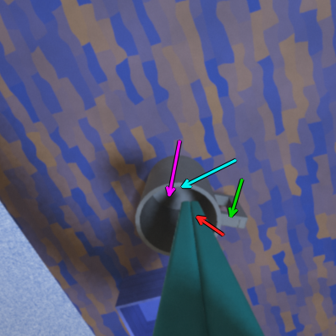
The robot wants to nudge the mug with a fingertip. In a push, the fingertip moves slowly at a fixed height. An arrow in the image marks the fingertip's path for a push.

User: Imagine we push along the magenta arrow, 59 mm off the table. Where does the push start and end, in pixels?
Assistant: From (179, 141) to (169, 194)

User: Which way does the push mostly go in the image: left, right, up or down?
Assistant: down

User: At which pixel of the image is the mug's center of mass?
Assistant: (183, 197)

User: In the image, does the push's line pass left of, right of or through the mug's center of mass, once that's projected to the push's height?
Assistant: Left of it

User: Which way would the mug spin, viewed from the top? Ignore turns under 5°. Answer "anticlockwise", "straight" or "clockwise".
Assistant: anticlockwise
